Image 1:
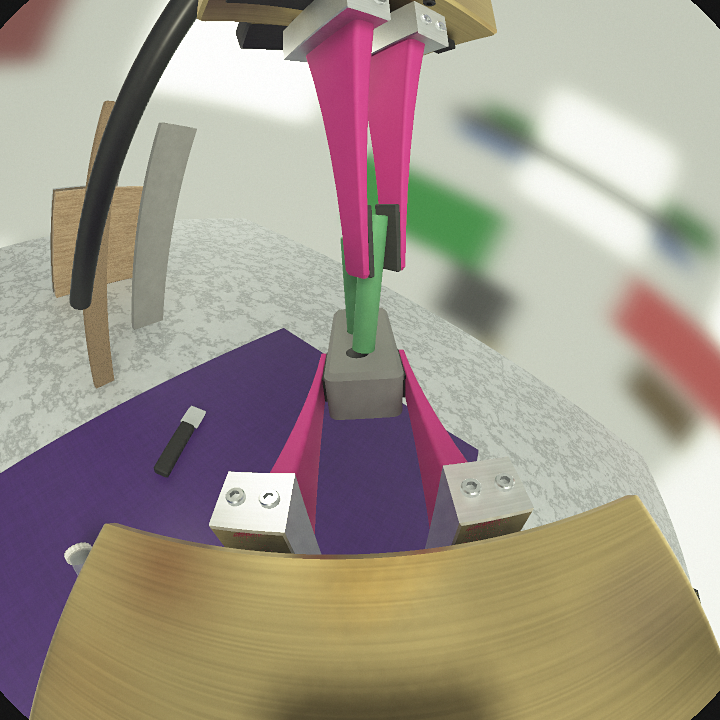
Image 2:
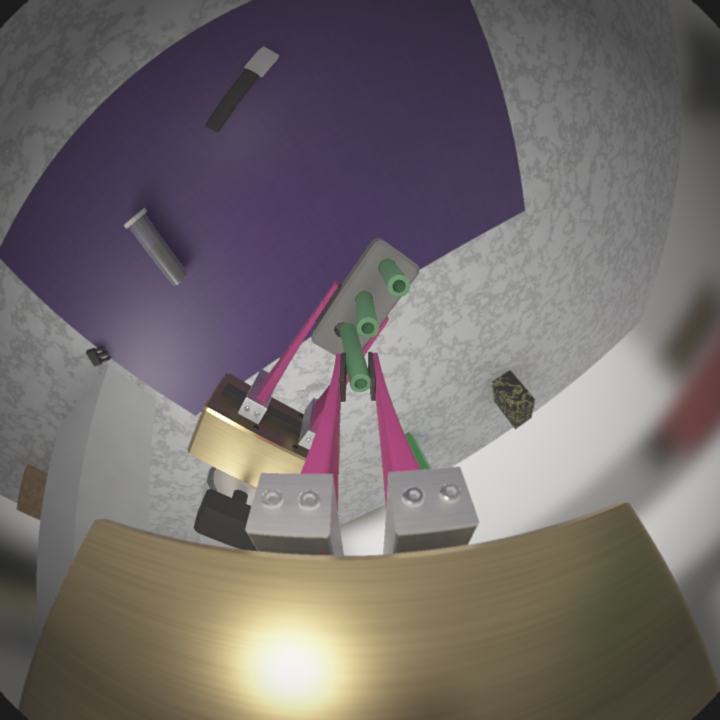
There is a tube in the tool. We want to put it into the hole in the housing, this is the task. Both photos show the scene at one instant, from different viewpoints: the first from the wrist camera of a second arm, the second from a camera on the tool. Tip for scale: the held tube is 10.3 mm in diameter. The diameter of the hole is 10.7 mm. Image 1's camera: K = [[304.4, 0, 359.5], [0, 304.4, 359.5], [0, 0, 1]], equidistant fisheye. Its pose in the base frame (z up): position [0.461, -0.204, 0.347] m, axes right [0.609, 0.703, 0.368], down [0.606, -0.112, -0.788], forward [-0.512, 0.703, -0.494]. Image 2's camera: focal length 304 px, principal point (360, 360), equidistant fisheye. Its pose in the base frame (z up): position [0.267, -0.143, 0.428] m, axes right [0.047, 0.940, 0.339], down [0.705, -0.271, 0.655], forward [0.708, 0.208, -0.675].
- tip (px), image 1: (363, 348)
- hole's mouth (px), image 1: (357, 352)
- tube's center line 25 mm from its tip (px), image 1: (368, 295)
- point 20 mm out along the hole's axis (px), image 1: (355, 310)
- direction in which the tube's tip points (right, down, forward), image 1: [-0.07, 0.87, 0.48]
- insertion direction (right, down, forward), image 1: [0.05, 0.87, 0.50]
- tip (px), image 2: (347, 330)
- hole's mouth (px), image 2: (342, 330)
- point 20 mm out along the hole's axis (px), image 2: (341, 342)
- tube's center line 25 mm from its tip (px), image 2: (352, 349)
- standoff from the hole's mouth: 0.8 mm
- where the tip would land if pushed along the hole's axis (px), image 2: (347, 329)
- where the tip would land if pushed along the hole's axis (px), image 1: (363, 349)

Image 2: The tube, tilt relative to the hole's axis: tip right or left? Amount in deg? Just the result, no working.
6.8° left

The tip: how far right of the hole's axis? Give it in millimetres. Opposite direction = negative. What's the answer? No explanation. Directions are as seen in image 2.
3.4

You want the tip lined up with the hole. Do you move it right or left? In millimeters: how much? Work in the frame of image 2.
3.4 mm left

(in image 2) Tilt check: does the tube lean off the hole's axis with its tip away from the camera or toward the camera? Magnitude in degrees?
2.9° toward

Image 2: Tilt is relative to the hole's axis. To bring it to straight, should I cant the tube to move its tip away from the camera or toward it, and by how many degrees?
Tip away from the camera, 2.9°

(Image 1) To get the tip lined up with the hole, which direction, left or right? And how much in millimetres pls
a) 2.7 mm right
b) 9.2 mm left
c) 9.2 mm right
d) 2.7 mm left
d

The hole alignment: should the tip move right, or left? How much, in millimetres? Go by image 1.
2.7 mm left

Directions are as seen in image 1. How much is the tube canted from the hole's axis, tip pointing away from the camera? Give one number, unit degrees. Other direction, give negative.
-0.9
